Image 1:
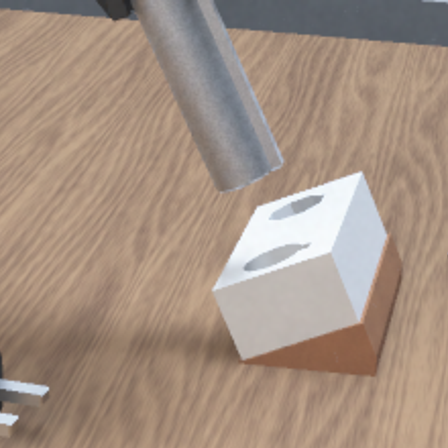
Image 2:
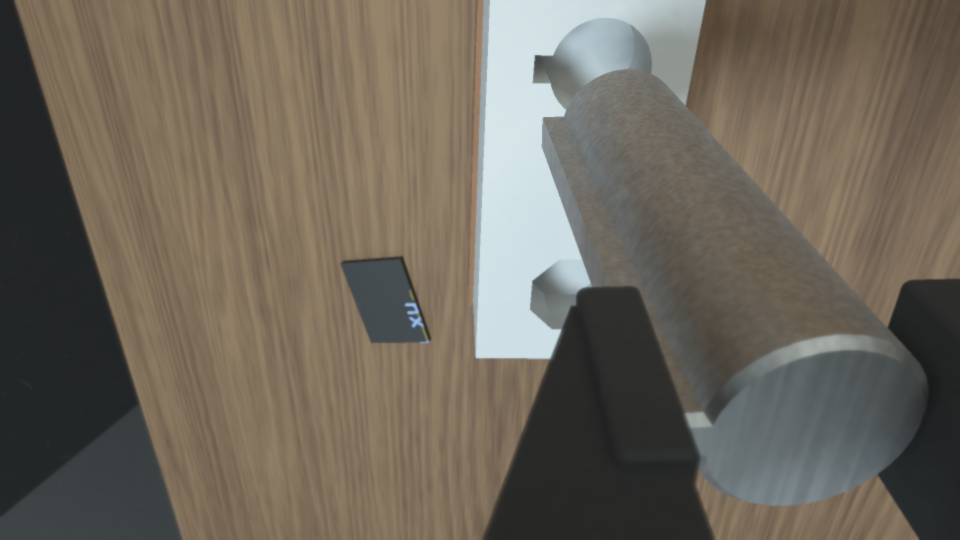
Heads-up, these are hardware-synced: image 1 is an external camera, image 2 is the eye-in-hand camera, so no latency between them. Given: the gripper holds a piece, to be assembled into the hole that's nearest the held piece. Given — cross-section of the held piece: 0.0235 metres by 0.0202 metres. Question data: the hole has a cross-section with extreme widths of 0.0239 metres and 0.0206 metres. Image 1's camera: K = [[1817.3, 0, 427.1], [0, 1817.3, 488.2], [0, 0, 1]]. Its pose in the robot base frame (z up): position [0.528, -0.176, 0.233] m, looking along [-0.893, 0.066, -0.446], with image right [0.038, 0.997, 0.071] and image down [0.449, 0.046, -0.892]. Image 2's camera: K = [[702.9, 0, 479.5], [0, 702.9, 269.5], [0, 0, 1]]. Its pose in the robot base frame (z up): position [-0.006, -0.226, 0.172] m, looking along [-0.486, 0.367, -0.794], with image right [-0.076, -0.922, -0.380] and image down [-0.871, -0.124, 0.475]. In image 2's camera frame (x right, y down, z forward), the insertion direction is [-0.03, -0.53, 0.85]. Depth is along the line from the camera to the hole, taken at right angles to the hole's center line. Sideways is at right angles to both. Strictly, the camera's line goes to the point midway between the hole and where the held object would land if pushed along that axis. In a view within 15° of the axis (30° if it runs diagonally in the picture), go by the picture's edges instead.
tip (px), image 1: (246, 180)
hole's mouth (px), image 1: (272, 257)
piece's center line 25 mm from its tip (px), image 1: (214, 108)
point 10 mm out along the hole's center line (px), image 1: (260, 229)
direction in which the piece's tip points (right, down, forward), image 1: [0.37, 0.85, 0.37]
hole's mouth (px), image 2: (600, 71)
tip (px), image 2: (619, 126)
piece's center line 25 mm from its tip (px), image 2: (660, 192)
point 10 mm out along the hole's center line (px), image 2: (610, 86)
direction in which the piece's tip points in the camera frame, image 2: [-0.07, -0.54, 0.84]
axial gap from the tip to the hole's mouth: 26.4 mm
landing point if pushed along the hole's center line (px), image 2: (592, 80)
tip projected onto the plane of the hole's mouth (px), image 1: (277, 254)

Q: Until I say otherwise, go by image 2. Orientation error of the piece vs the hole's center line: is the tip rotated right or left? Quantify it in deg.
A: 1 deg left

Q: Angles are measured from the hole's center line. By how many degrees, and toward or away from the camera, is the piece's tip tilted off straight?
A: 2 degrees, toward the camera.

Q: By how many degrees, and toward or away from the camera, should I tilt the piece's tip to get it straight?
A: 2 degrees, away from the camera.

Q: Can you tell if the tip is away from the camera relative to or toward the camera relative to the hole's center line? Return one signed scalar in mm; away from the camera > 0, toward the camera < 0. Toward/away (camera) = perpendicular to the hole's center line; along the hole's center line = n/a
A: 0.7

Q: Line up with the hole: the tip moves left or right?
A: right

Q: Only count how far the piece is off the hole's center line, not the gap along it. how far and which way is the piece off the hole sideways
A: 2.3 mm left

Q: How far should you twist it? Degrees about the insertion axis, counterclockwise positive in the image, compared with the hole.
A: -3

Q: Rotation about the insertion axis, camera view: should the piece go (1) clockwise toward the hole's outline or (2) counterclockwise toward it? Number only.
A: 1
